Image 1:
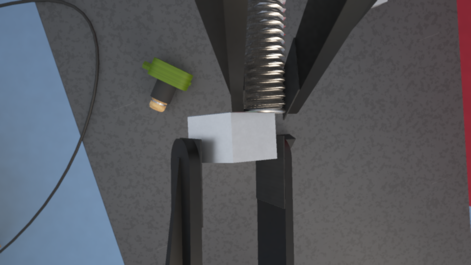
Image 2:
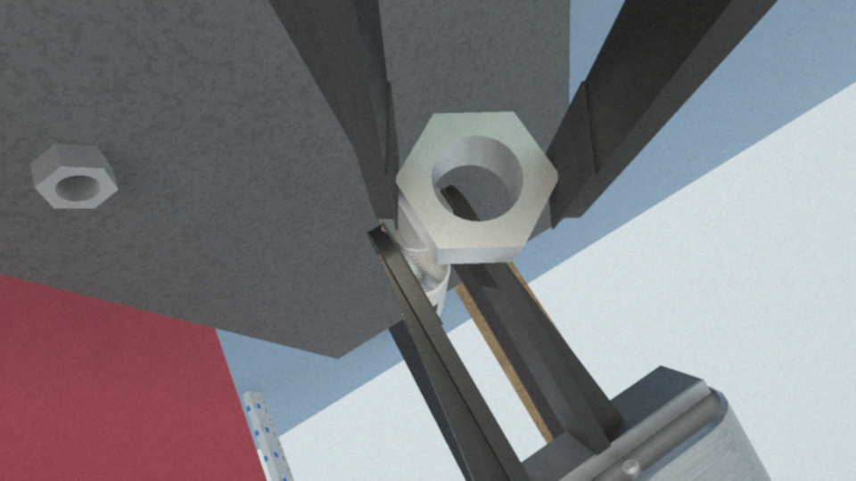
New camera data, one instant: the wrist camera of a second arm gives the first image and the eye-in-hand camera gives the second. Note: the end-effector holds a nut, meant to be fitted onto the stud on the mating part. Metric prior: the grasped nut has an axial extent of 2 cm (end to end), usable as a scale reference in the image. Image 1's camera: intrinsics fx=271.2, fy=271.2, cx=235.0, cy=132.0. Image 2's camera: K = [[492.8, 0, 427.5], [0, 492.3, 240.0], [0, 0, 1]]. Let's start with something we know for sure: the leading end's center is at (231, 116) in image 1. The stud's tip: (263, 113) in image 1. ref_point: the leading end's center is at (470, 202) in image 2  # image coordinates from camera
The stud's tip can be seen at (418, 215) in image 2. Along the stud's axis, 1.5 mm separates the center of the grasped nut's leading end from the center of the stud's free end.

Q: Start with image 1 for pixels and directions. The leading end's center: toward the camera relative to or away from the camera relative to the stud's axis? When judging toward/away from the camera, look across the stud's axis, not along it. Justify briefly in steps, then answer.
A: Image 1: leading end at (231, 116), stud at (263, 113)
Image 2: leading end at (470, 202), stud at (418, 215)
Let g be the gap along the axis, d the offset away from image 1's camera, and s the offset to the right in image 1
s ≈ -15.5 mm
In image 1 it looks 1.2 mm out along the axis: 1.0 g + 0.04 d = 1.2
In image 2 it looks 3.6 mm out along the axis: 0.35 g + 0.79 d - 0.5 s = 3.6
Solving: g = 1.4 mm, d = -5.9 mm
=> Toward

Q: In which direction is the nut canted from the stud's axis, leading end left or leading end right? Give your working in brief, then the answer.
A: Leading end at (231, 116)
20 mm back along its center line: (233, 158)
If it were straight, that would be at (232, 157)
The difference has a component of 1.4 px right
At about 2.07 px/mm, that's 1.4 / 2.07 = 0.7 mm
Its tail end leans asin(0.7 / 20) = 2° that way, so its leading end points left
=> Left

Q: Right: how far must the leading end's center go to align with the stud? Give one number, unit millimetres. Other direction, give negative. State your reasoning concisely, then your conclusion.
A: Leading end at (231, 116), stud at (263, 113)
Gap along the axis ≈ 1.5 mm
Pushed straight on, it lands at (231, 113)
Its miss has a component of 31.6 px left
Scale that way ≈ 2.04 px/mm
Offset = 31.6 / 2.04 = 15.5 mm
=> 15.5

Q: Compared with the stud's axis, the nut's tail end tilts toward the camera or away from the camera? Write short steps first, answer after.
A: If it were straight, the nut would be seen about 88° from end-on
It's seen about 85° from end-on
Its tail end leans 88 - 85 = 3° toward the camera, so its leading end points away from the camera
=> Toward
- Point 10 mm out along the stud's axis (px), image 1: (263, 133)
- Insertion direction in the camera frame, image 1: [-0.02, -1.00, -0.02]
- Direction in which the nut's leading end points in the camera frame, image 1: [-0.05, -1.00, 0.02]
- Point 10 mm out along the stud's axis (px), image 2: (417, 203)
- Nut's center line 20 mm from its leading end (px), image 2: (477, 178)
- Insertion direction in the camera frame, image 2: [-0.01, 0.30, 0.95]
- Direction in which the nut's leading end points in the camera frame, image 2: [0.00, 0.25, 0.97]
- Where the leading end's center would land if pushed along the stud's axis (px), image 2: (470, 203)
